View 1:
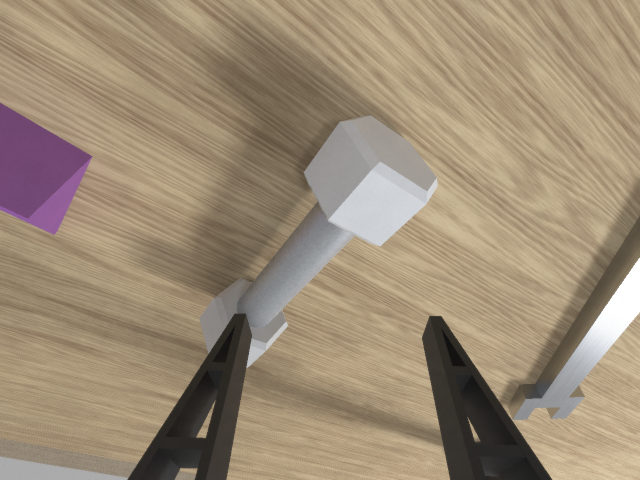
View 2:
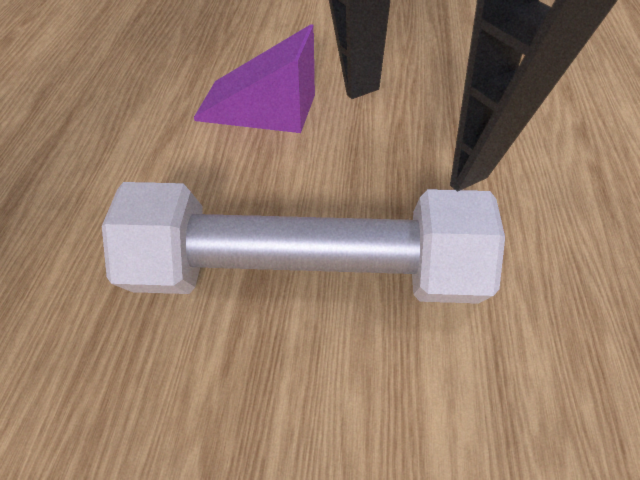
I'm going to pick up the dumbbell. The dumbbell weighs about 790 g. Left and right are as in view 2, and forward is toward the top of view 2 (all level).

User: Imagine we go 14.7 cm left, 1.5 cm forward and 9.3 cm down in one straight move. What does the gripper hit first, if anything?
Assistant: The dumbbell
